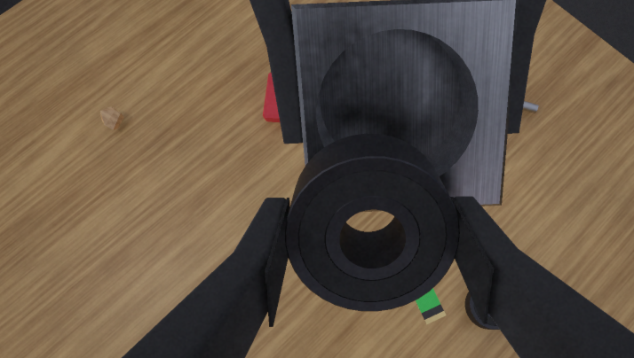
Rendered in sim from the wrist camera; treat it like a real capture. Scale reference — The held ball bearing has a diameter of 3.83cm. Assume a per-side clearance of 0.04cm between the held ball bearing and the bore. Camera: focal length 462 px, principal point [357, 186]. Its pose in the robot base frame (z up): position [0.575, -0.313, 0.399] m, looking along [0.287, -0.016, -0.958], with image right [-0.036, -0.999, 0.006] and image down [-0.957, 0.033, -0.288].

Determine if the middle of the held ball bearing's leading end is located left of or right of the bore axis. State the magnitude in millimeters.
Left, 12.3 mm
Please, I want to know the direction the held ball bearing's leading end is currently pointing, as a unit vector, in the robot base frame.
[0.62, 0.00, -0.78]
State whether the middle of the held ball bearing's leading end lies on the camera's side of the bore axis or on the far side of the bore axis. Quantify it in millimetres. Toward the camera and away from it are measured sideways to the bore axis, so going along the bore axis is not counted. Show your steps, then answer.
Leading end at [368, 206], bore at [397, 114]
Gap along the axis ≈ 2.2 mm
Pushed straight in, it lands at [368, 202]
Its miss has a component of 78.6 px away from the camera
Scale that way ≈ 3.78 px/mm
Offset = 78.6 / 3.78 = 20.8 mm
Answer: Far side, 20.8 mm
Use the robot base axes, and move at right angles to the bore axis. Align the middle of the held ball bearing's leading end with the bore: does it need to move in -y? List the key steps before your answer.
Move right ≈ 12.3 mm, along [0.17, -0.98, 0.14]
Move away from the camera ≈ -20.8 mm, along [-0.77, -0.22, -0.61]
y: 12.3 × -0.98 + -20.8 × -0.22 = -7.5 mm
Answer: Yes
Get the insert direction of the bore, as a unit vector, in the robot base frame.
[0.62, 0.00, -0.78]
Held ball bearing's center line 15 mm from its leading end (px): [371, 233]
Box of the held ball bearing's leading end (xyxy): [293, 133, 442, 270]
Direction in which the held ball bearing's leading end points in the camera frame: [-0.03, -0.37, 0.93]
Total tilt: 0 deg
